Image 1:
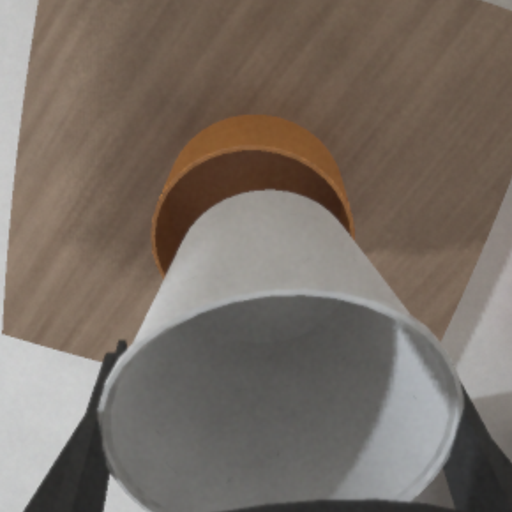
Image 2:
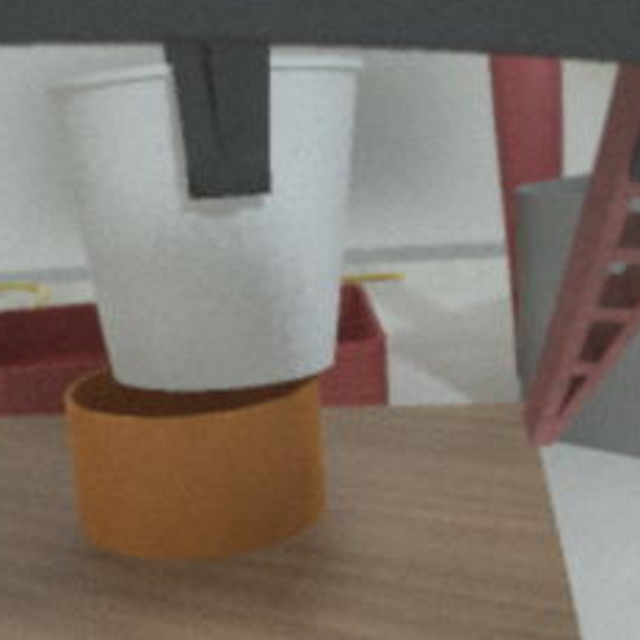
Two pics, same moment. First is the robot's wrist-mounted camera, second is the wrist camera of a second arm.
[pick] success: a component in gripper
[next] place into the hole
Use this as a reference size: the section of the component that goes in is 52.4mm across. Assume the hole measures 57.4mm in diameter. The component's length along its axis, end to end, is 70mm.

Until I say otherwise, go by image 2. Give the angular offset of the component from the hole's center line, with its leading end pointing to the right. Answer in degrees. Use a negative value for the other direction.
-1

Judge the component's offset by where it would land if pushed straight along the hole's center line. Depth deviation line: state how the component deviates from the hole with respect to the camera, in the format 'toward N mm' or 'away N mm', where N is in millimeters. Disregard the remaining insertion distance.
away 4.4 mm

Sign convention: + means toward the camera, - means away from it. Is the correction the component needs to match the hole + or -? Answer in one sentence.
The correction is +.

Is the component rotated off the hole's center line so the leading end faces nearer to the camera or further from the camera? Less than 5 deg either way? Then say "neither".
neither
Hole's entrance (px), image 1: (252, 243)
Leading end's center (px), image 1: (266, 272)
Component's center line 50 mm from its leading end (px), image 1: (277, 382)
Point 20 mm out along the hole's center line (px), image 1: (250, 278)
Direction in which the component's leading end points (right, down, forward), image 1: [0.00, -0.37, 0.93]
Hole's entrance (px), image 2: (190, 381)
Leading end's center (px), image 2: (224, 366)
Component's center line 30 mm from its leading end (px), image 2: (214, 241)
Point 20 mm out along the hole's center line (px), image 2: (183, 298)
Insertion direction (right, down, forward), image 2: [0.09, 0.96, 0.28]
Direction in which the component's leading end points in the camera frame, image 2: [0.08, 0.97, 0.22]
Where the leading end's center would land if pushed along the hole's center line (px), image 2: (224, 373)
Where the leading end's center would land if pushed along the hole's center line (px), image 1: (266, 269)

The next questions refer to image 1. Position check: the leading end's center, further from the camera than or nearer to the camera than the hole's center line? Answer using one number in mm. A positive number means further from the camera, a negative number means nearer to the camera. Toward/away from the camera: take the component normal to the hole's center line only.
8.2

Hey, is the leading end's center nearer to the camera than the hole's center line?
No

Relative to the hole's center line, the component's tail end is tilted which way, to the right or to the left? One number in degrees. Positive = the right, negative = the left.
4
